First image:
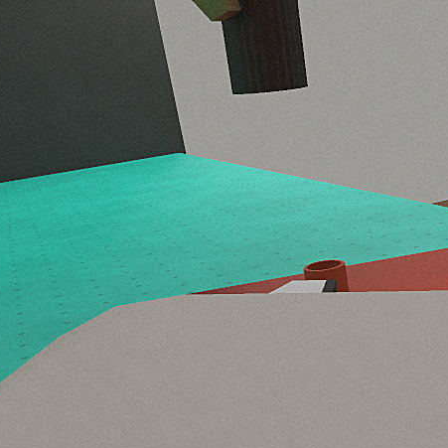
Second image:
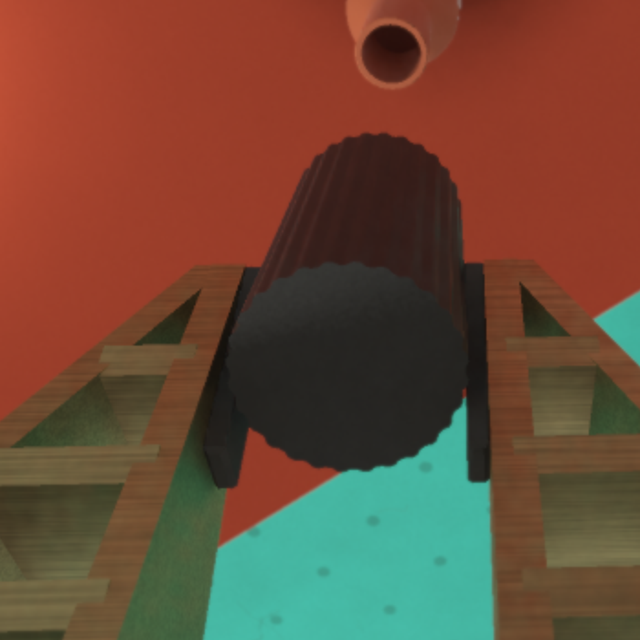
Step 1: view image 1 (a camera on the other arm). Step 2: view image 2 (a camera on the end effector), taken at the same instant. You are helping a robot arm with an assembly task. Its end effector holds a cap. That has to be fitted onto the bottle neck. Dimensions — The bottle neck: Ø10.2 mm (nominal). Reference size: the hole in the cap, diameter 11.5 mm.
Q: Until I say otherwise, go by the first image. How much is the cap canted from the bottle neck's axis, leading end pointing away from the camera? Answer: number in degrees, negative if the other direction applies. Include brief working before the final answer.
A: If it were straight, the cap would be seen about 89° from end-on
It's seen about 87° from end-on
Its tail end leans 89 - 87 = 2° nearer to the camera, so its leading end points further from the camera
Final answer: 2
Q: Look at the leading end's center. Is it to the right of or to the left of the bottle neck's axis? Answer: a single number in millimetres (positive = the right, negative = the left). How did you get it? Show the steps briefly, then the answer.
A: Leading end at (270, 89), bottle neck at (324, 265)
Gap along the axis ≈ 41.7 mm
Pushed straight on, it lands at (300, 266)
Its miss has a component of 23.9 px to the left
Scale that way ≈ 4.14 px/mm
Offset = 23.9 / 4.14 = 5.8 mm
Final answer: -5.8
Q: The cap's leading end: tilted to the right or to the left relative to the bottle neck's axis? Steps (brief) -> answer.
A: Leading end at (270, 89)
10 mm back along its center line: (263, 43)
If it were straight, that would be at (262, 43)
The difference has a component of 1.5 px to the right
At about 4.54 px/mm, that's 1.5 / 4.54 = 0.3 mm
Its tail end leans asin(0.3 / 10) = 2° that way, so its leading end points to the left
Final answer: Left
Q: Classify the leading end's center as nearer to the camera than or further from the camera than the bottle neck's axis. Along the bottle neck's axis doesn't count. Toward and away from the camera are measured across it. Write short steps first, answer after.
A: The first image: leading end at (270, 89), bottle neck at (324, 265)
The second image: leading end at (378, 212), bottle neck at (391, 54)
Let g be the gap along the axis, d the offset away from the first image's camera, and s the offset to the right in the first image
s ≈ -5.8 mm
In the first image it looks 40.9 mm out along the axis: 0.97 g + 0.24 d = 40.9
In the second image it looks 2.9 mm across the axis (right is positive): -0.66 d - 0.75 s = 2.9
Solving: g = 41.6 mm, d = 2.2 mm
Final answer: Further
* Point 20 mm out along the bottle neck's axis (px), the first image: (311, 182)
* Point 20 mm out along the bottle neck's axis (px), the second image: (380, 95)
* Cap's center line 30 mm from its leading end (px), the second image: (350, 359)
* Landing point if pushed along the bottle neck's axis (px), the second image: (401, 95)
